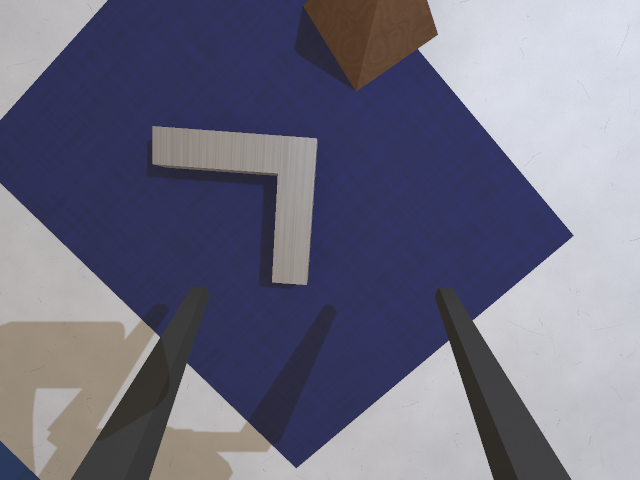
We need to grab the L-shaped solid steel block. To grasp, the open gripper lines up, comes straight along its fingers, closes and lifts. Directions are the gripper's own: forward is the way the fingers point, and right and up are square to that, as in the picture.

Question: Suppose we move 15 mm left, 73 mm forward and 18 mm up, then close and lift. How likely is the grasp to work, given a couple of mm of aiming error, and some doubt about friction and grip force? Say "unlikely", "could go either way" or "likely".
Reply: unlikely

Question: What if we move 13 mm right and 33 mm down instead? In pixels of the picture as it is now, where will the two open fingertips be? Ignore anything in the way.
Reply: (250, 332) and (445, 333)

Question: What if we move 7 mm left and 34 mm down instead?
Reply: (211, 332) and (404, 333)

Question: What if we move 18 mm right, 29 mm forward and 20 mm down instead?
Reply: (265, 271) and (444, 272)
